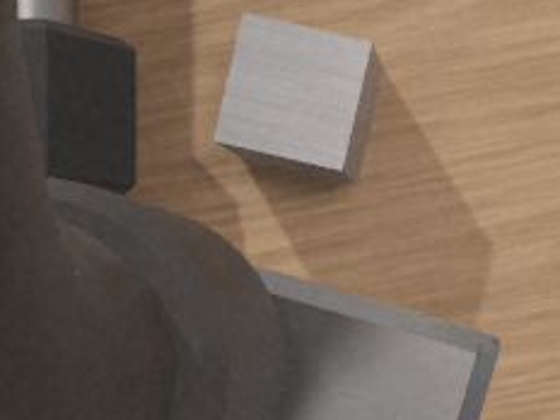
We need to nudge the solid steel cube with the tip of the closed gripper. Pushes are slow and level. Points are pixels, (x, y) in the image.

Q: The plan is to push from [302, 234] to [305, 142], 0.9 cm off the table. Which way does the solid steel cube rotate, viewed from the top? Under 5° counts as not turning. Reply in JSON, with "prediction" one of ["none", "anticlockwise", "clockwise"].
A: {"prediction": "none"}
